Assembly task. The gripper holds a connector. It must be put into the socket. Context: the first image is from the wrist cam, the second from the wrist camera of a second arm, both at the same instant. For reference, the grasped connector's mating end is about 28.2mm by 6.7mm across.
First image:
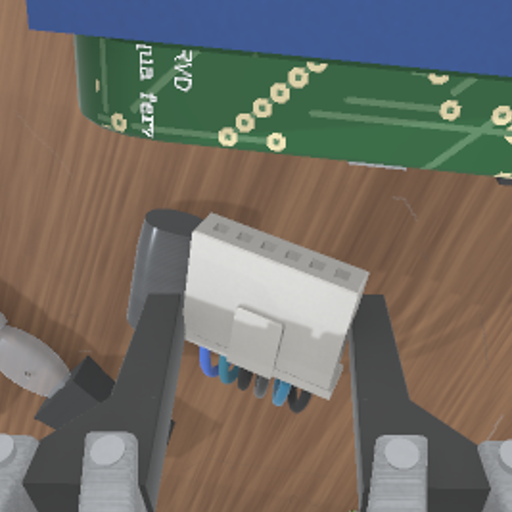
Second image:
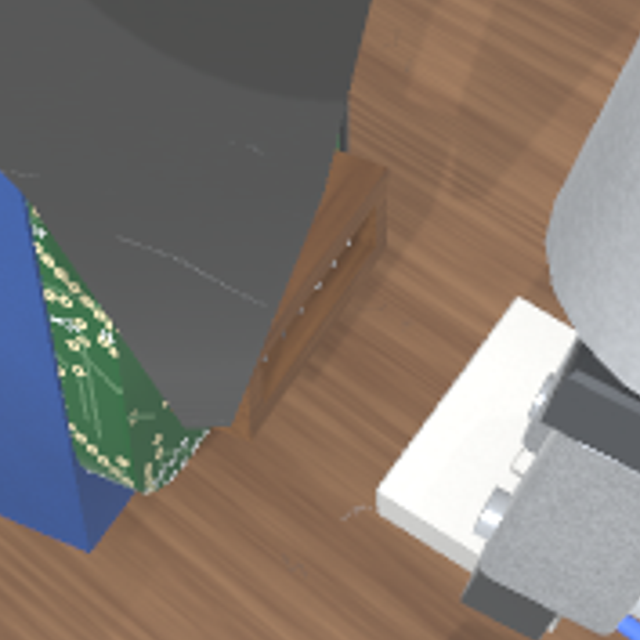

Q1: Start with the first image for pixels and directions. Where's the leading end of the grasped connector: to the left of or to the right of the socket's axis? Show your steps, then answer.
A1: Leading end at [281, 250], socket at [347, 132]
Gap along the axis ≈ 20.0 mm
Pushed straight in, it lands at [291, 128]
Its miss has a component of 56.3 px to the left
Scale that way ≈ 6.88 px/mm
Offset = 56.3 / 6.88 = 8.2 mm
So: Left
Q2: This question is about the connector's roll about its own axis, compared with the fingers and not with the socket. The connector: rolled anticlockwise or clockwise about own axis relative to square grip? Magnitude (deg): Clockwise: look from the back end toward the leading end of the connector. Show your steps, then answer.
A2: Across its leading end, its midline runs from [201, 220] to [364, 282]
Square in the fingers, that would run from [192, 237] to [367, 264]
So it's rolled about 20° anticlockwise
So: Anticlockwise, 20°
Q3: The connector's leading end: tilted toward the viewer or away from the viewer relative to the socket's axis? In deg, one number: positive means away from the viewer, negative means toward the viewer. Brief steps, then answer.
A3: Leading end at [281, 250]
20 mm back along its center line: [261, 340]
If it were straight, that would be at [272, 353]
The difference has a component of 10.3 px away from the viewer
At about 3.39 px/mm, that's 10.3 / 3.39 = 3.0 mm
Its back end leans asin(3.0 / 20) = 9° that way, so its leading end points toward the viewer
So: -9
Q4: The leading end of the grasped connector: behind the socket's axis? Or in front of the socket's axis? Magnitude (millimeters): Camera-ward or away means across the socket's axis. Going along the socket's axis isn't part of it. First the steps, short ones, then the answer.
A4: The first image: leading end at [281, 250], socket at [347, 132]
The second image: leading end at [446, 403], socket at [321, 302]
Let g be the gap along the axis, d the offset away from the first image's camera, and s the offset to the right in the first image
s ≈ -8.2 mm
In the first image it looks 19.5 mm out along the axis: 0.96 g - 0.29 d - 0.01 s = 19.5
In the second image it looks 5.6 mm across the axis (down is positive): 0.66 d - 0.75 s = 5.6
Solving: g = 20.0 mm, d = -0.8 mm
So: In front, 0.8 mm
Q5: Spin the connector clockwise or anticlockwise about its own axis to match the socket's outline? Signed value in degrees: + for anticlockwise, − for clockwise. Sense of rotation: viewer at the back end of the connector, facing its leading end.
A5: -15
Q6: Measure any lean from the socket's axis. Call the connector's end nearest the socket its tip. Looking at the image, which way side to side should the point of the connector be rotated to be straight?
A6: Left
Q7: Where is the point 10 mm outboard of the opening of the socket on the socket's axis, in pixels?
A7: [339, 196]
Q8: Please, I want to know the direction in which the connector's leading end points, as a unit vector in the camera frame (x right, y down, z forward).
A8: [0.17, -0.78, -0.60]
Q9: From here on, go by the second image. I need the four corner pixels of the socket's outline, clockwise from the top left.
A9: [375, 203], [375, 246], [263, 405], [260, 363]
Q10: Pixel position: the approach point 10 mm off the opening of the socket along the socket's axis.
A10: [397, 330]
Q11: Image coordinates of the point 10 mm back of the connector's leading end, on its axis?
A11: [522, 449]
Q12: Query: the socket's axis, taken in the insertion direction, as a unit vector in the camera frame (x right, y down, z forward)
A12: [-0.90, -0.36, 0.25]
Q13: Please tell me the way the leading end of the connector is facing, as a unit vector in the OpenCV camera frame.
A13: [-0.83, -0.52, 0.20]
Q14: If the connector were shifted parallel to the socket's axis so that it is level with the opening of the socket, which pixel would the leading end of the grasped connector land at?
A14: [287, 342]
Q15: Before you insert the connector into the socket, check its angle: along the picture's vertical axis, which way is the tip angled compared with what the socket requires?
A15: Up
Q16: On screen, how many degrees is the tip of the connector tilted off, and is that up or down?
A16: 11°, up
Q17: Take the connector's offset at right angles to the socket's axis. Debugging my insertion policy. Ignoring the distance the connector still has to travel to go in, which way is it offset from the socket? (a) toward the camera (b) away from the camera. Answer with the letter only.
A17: a
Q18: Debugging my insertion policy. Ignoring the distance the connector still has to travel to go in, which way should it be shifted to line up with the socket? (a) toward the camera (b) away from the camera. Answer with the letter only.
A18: b
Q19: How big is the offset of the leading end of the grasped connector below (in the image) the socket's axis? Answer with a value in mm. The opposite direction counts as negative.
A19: 5.7
